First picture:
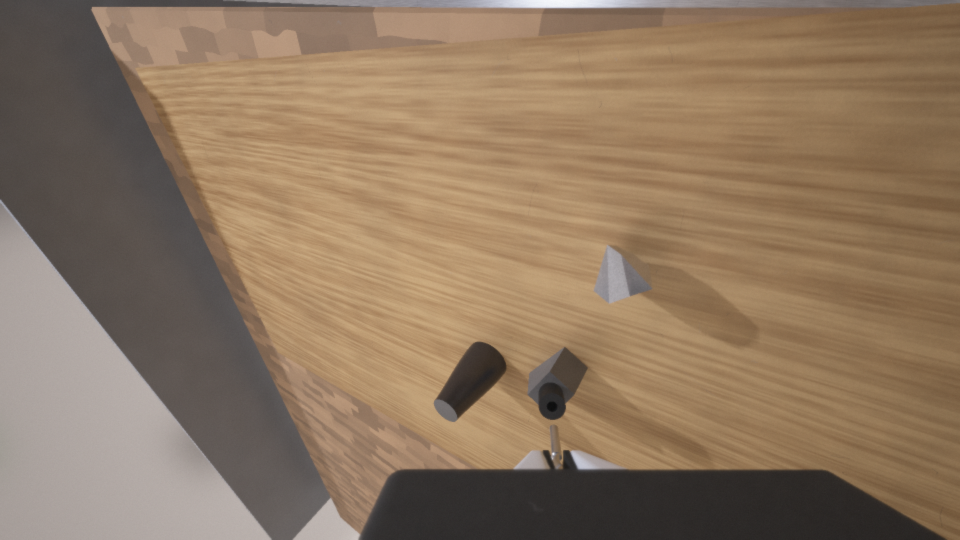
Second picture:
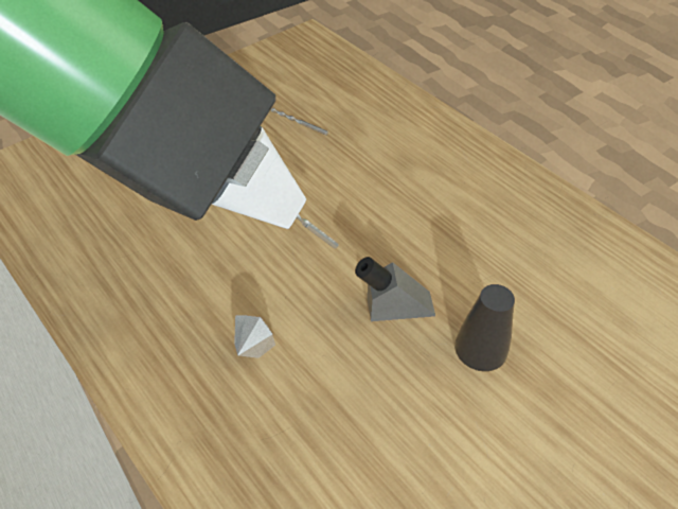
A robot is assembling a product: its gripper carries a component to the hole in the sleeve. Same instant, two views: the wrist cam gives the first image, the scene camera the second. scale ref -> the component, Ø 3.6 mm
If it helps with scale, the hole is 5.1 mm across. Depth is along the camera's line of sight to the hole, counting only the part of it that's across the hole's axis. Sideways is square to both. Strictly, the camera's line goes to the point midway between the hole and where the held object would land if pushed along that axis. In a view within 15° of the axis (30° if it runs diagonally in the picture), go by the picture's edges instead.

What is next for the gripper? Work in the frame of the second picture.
It's lined up and straight, so push it straight in.
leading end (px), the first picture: x=553, y=428
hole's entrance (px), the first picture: x=552, y=406
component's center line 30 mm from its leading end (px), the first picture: x=557, y=467
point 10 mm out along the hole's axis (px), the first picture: x=553, y=414
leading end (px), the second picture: x=336, y=246
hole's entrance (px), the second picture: x=364, y=267
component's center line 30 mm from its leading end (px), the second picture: x=297, y=217
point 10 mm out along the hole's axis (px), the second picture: x=352, y=258
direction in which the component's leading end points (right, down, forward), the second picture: [0.63, 0.46, 0.63]
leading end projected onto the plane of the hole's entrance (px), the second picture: x=364, y=267
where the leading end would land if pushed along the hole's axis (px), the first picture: x=551, y=406
